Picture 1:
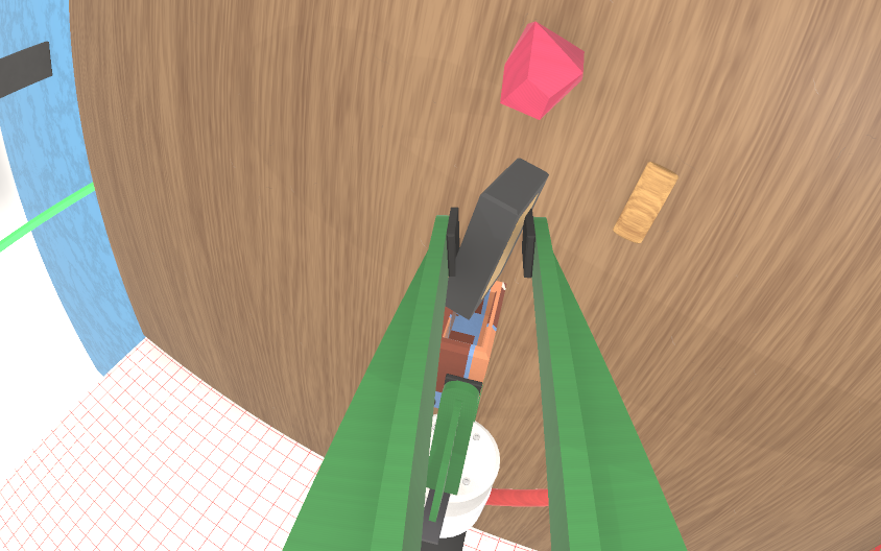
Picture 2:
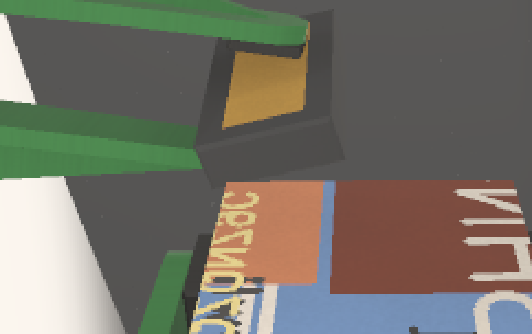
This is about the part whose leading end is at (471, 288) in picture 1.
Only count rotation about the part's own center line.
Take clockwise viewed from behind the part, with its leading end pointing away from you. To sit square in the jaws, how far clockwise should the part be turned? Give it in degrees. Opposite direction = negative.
-23.8
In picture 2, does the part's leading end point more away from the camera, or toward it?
Toward
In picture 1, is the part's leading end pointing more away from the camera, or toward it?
Away
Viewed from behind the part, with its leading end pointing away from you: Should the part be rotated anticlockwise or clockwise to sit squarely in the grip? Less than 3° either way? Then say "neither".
Anticlockwise
